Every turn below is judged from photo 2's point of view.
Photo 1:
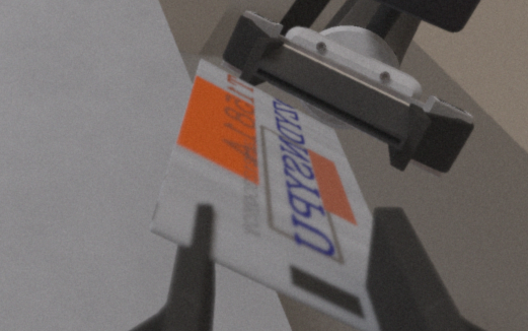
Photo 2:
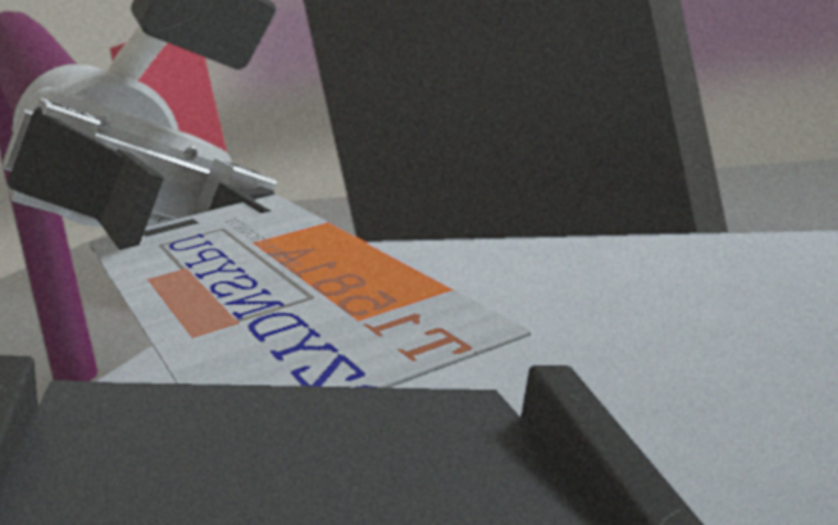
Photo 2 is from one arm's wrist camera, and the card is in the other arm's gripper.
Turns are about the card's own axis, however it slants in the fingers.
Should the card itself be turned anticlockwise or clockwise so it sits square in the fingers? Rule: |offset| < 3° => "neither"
Clockwise
